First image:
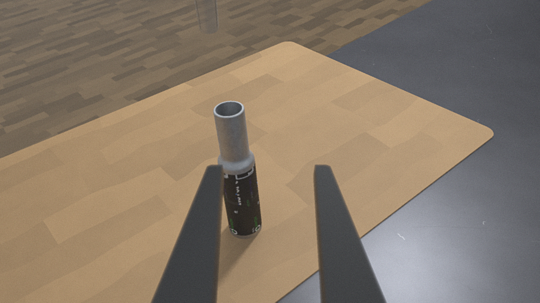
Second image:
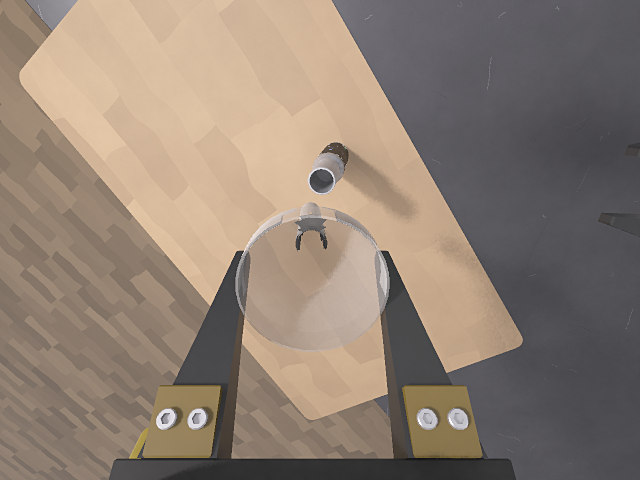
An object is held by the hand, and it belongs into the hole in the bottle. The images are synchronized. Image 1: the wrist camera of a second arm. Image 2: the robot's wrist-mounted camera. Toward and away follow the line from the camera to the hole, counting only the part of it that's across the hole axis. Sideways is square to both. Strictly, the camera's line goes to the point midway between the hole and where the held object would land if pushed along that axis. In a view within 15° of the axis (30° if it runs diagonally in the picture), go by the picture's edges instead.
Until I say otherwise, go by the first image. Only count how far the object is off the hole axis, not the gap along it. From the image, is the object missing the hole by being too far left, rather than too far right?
Yes
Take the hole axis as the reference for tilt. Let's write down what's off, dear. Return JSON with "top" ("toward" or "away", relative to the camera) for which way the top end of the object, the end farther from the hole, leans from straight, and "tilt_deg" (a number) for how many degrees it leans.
{"top": "toward", "tilt_deg": 9.7}
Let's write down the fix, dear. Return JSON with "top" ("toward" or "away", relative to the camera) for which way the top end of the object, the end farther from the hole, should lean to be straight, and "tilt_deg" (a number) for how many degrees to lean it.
{"top": "away", "tilt_deg": 9.7}
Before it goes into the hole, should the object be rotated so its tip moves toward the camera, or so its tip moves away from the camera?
It should be rotated so its tip moves toward the camera.
